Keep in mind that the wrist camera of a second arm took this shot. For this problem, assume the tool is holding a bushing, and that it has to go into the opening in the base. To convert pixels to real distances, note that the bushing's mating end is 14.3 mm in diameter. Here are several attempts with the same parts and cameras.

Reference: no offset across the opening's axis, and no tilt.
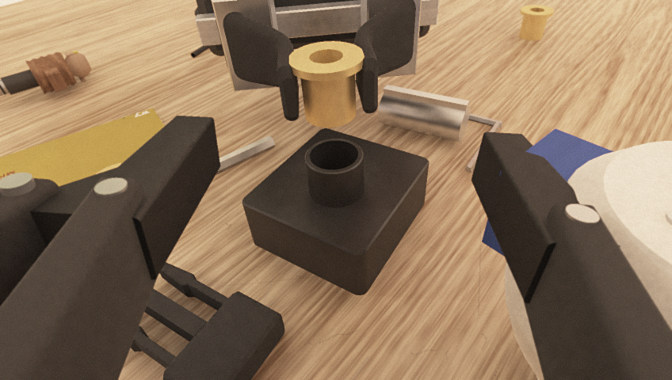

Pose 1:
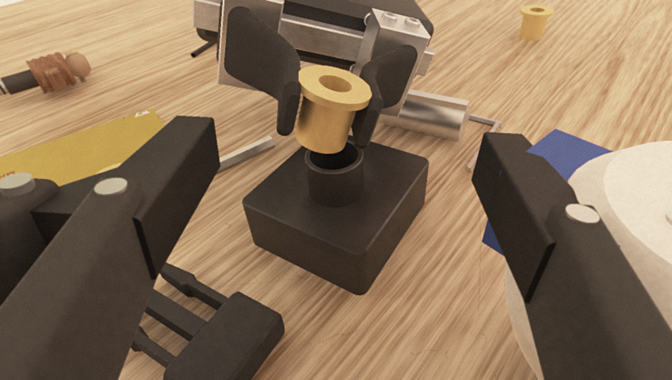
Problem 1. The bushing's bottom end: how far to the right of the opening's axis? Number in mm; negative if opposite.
-3.5
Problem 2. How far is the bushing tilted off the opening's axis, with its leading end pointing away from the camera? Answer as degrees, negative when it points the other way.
0
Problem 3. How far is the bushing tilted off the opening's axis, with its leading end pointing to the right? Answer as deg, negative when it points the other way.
-18
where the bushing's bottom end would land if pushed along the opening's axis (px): (323, 165)
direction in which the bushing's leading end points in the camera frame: [-0.25, 0.75, 0.62]
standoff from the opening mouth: 9.9 mm
